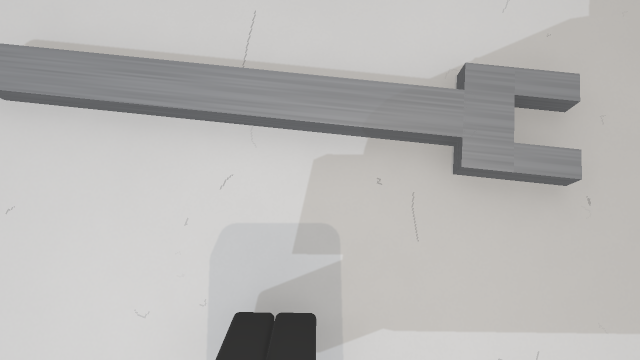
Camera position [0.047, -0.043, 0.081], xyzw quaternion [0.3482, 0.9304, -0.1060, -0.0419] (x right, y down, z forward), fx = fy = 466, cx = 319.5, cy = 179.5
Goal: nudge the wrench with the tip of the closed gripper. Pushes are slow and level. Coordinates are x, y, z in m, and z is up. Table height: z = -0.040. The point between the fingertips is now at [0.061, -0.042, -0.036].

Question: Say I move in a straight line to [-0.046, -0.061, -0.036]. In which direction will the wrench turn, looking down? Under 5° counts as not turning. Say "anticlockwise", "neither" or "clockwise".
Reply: anticlockwise

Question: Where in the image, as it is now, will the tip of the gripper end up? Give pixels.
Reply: [525, 15]

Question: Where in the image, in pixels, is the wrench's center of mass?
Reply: [305, 103]

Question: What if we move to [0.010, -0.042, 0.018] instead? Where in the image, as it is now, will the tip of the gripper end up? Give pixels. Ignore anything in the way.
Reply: [517, 124]
